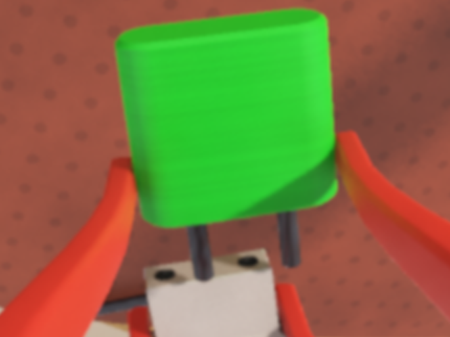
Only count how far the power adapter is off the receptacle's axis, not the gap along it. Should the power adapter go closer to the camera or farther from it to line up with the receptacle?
Farther

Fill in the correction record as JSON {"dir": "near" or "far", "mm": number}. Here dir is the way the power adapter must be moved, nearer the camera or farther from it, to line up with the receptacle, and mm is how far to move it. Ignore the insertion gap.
{"dir": "far", "mm": 7.6}

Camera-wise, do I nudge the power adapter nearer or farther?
farther

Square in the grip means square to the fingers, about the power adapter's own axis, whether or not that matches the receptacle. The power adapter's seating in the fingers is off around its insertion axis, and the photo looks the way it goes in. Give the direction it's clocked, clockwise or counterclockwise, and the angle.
counterclockwise, 5°

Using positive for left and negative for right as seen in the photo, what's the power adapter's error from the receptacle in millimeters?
-9.0 mm

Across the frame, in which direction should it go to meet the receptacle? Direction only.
left
